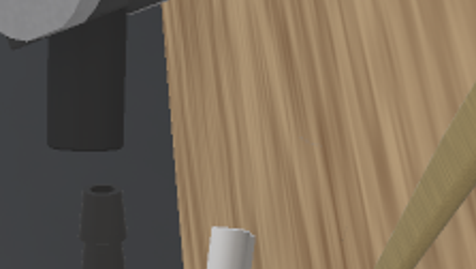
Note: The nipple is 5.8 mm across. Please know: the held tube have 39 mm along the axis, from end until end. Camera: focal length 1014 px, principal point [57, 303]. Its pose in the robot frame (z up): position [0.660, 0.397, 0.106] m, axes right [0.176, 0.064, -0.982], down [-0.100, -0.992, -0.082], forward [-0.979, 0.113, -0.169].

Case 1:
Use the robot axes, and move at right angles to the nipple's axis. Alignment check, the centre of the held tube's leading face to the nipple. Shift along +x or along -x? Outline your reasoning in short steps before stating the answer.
Move right ≈ 2.0 mm, along [0.21, 0.07, -0.97]
Move to the far side ≈ -2.1 mm, along [-0.84, 0.52, -0.15]
x: 2.0 × 0.21 + -2.1 × -0.84 = 2.2 mm
Final answer: +x

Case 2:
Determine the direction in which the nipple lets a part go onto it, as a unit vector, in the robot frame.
[-0.49, -0.85, -0.17]

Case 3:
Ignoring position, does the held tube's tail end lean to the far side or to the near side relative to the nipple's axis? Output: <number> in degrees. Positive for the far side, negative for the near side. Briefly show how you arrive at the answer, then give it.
If it were straight, the held tube would be seen about 74° from end-on
It's seen about 84° from end-on
Its tail end leans 84 - 74 = 10° to the far side, so its leading end points to the near side
Final answer: +10

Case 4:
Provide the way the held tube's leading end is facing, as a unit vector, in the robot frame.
[-0.35, -0.93, -0.11]

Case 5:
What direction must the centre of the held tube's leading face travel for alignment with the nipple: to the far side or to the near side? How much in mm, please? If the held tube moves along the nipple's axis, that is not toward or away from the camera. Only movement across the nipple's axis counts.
Near side, 2.1 mm

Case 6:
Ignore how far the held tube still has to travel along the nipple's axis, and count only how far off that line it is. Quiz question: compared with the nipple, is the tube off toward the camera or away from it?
Away from it

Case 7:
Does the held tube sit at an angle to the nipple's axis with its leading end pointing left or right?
Left

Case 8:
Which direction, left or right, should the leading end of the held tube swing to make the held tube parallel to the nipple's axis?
Right

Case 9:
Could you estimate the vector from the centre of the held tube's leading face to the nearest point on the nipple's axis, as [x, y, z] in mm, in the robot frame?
[2.2, -0.9, -1.6]

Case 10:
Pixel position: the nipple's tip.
[102, 189]

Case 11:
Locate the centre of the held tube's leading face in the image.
[84, 147]

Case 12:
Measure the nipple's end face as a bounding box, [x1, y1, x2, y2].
[82, 183, 121, 195]

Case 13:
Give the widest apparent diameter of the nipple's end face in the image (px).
39 px

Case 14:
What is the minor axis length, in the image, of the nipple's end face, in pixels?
12 px

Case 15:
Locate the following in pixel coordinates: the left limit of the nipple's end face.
[82, 189]

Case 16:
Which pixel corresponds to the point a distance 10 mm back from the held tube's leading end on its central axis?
[86, 58]

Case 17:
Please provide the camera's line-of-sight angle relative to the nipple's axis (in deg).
72°

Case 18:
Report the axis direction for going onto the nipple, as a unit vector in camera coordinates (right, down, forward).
[0.03, 0.91, 0.42]

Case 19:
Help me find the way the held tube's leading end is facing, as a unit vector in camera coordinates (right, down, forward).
[-0.01, 0.97, 0.25]

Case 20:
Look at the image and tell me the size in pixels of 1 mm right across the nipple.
8.6

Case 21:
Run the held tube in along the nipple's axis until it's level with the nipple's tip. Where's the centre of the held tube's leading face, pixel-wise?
[85, 184]

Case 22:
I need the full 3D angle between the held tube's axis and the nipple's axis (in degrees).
10°
